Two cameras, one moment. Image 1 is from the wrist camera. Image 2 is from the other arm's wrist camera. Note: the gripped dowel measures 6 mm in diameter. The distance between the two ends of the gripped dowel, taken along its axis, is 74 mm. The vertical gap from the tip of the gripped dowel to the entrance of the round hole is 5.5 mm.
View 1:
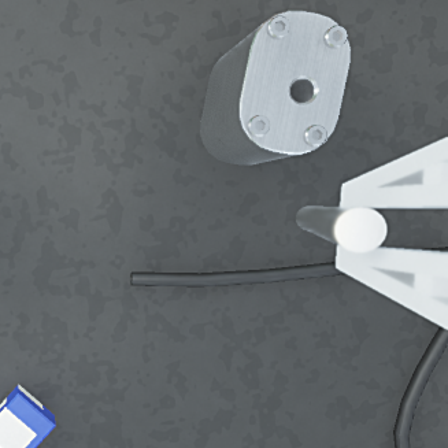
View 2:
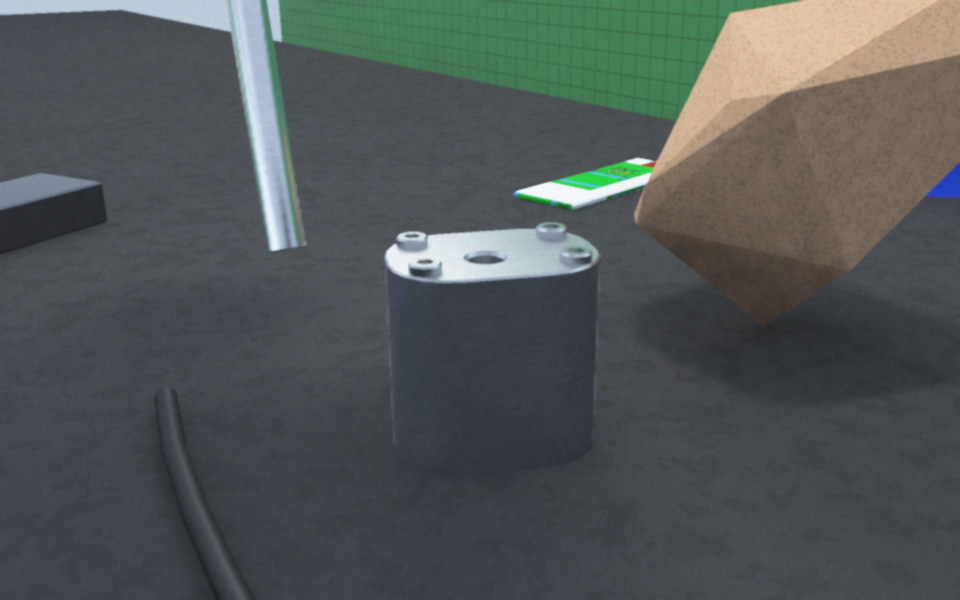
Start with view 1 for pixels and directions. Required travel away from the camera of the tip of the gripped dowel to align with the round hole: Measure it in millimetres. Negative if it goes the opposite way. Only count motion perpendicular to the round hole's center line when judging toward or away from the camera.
7

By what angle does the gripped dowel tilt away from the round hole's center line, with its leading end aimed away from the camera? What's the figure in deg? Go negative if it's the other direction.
20
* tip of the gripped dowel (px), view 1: (308, 218)
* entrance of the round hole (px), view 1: (303, 90)
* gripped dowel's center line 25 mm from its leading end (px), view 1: (319, 220)
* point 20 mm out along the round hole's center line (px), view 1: (345, 71)
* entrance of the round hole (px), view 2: (485, 257)
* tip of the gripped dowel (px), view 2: (286, 249)
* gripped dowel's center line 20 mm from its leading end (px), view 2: (265, 118)
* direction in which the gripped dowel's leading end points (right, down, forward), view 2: [0.15, 0.99, 0.04]
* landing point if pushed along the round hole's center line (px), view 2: (289, 283)
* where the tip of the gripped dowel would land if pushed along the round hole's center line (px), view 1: (298, 217)

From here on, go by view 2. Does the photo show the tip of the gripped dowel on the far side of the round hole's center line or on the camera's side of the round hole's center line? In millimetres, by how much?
9 mm to the camera's side
